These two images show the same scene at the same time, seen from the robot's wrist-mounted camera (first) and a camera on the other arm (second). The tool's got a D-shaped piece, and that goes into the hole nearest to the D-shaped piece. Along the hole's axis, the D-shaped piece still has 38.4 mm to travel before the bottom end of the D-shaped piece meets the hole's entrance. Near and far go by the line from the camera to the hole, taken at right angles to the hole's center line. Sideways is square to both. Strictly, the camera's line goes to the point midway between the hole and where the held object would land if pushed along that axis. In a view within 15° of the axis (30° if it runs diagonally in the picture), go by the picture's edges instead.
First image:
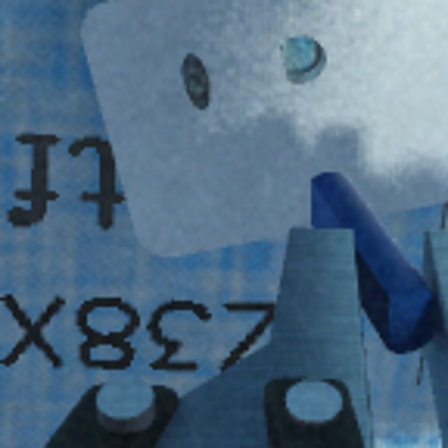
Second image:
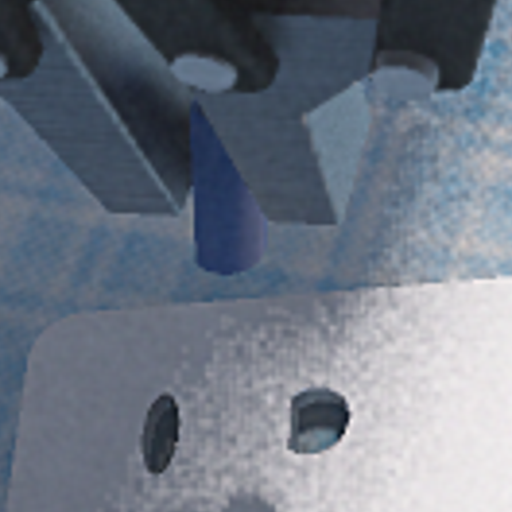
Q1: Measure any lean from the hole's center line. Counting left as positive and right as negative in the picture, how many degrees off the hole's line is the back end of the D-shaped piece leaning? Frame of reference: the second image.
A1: -11.7°

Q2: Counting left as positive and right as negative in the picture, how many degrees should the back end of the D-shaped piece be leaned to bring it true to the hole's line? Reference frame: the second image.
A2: 11.7°

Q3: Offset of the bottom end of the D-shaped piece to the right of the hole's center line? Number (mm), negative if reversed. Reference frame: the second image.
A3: 0
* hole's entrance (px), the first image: [299, 60]
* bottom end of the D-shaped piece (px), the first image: [327, 199]
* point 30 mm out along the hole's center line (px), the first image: [320, 162]
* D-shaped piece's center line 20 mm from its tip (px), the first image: [389, 293]
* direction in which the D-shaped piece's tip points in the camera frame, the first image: [-0.26, -0.27, 0.93]
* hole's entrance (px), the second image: [312, 420]
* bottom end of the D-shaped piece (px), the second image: [227, 241]
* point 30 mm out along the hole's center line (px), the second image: [249, 285]
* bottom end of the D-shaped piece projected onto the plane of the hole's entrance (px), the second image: [311, 420]
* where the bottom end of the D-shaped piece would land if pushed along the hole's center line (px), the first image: [298, 60]

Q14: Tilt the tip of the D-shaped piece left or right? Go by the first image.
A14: Right

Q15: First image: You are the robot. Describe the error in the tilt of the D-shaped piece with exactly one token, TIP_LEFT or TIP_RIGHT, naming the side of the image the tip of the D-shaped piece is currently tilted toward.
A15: TIP_LEFT
